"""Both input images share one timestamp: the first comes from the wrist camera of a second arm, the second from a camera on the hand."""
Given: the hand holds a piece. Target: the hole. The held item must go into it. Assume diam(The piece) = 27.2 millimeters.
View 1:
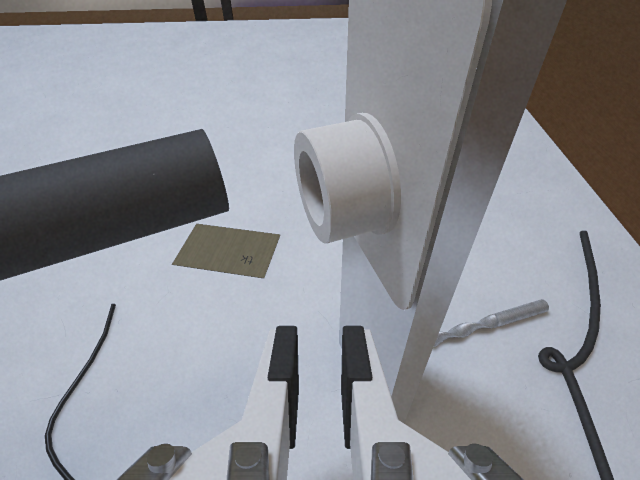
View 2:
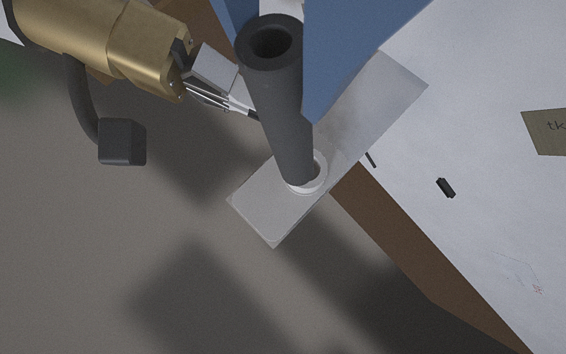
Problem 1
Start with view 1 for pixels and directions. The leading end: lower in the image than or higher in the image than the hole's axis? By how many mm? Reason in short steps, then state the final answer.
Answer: Leading end at (215, 171), hole at (310, 189)
Gap along the axis ≈ 31.6 mm
Pushed straight in, it lands at (307, 151)
Its miss has a component of 37.2 px toward the top of the picture
Scale that way ≈ 2.87 px/mm
Offset = 37.2 / 2.87 = 13.0 mm
So: higher, 13.0 mm

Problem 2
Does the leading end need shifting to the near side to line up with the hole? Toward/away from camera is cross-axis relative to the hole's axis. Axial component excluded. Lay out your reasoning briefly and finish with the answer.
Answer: View 1: leading end at (215, 171), hole at (310, 189)
View 2: leading end at (297, 170), hole at (305, 167)
Let g be the gap along the axis, d the offset away from view 1's camera, and s the offset downward in view 1
s ≈ -13.0 mm
In view 1 it looks 28.8 mm out along the axis: 0.97 g + 0.24 d + 0.01 s = 28.8
In view 2 it looks -6.6 mm across the axis (right is positive): 1.0 d - 0.05 s = -6.6
Solving: g = 31.6 mm, d = -7.2 mm
So: no

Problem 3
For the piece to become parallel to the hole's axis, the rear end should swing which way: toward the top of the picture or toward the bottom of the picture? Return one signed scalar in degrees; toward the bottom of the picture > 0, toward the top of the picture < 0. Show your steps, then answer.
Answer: Leading end at (215, 171)
50 mm back along its center line: (42, 217)
If it were straight, that would be at (44, 207)
The difference has a component of 10.3 px toward the bottom of the picture
At about 3.56 px/mm, that's 10.3 / 3.56 = 2.9 mm
Its rear end leans asin(2.9 / 50) = 3° that way, so its leading end points toward the top of the picture
So: -3

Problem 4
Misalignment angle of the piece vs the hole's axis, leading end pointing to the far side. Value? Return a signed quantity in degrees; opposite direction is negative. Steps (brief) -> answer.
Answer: If it were straight, the piece would be seen about 89° from end-on
It's seen about 83° from end-on
Its rear end leans 89 - 83 = 6° to the near side, so its leading end points to the far side
So: 6

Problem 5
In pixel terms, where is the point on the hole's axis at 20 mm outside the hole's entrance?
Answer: (257, 201)

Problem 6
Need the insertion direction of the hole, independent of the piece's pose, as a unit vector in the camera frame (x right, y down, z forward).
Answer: [0.94, -0.25, 0.23]

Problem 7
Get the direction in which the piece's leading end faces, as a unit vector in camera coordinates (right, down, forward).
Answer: [0.90, -0.32, 0.31]

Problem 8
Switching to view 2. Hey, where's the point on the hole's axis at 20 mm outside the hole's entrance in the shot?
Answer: (307, 160)

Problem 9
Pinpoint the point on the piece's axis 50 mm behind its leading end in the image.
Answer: (291, 143)

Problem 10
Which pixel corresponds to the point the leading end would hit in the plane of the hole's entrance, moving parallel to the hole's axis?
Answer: (296, 179)
